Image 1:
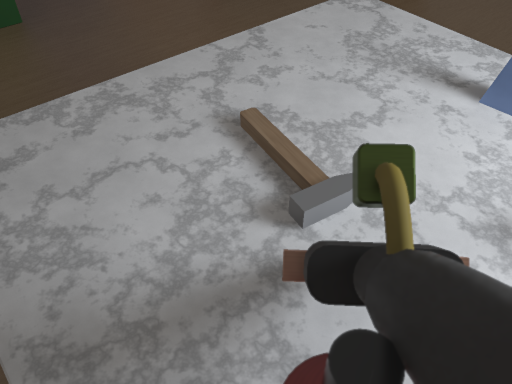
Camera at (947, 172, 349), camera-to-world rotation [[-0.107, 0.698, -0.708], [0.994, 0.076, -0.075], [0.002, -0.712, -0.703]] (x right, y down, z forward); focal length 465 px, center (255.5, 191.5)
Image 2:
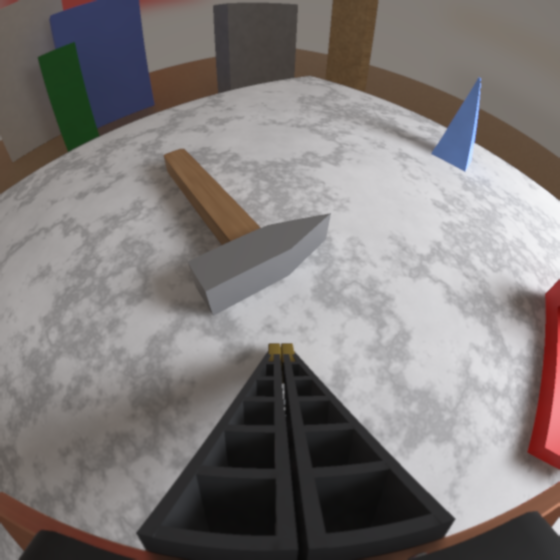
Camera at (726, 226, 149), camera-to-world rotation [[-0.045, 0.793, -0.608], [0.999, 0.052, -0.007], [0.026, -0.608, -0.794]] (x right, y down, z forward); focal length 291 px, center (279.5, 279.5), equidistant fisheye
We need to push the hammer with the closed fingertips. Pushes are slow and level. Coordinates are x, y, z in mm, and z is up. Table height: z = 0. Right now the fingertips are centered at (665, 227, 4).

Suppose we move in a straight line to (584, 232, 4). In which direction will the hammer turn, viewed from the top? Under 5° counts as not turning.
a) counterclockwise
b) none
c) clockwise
a

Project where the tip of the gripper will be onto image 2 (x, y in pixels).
(292, 244)

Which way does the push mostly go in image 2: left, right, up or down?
up

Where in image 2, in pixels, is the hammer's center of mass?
(250, 252)

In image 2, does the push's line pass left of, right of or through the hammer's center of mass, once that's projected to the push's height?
Right of it
